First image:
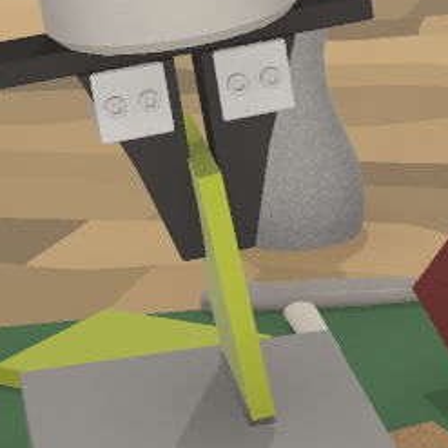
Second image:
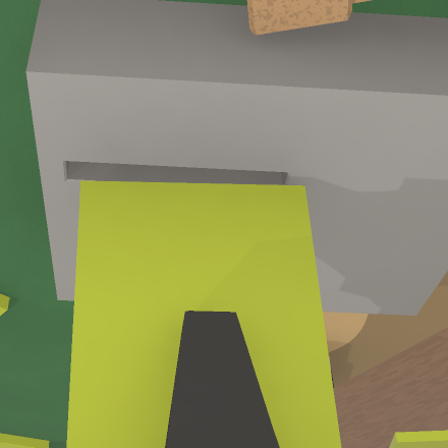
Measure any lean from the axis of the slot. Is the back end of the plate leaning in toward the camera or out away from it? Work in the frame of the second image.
away
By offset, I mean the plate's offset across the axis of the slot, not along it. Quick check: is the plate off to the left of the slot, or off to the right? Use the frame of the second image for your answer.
It's off to the right.
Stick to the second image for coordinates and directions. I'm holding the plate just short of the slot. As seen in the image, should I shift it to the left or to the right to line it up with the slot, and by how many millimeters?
To the left, 3.7 mm
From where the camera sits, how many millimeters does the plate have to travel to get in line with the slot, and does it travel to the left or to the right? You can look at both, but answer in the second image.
3.7 mm, to the left
